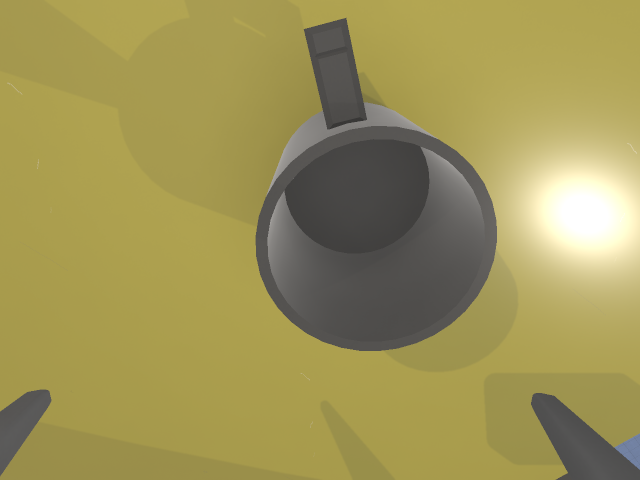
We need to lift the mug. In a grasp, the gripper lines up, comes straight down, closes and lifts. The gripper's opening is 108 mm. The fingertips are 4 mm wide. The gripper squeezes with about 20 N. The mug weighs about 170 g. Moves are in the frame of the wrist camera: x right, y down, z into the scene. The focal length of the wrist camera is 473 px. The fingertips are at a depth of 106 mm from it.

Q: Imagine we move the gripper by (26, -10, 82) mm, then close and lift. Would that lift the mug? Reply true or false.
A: false
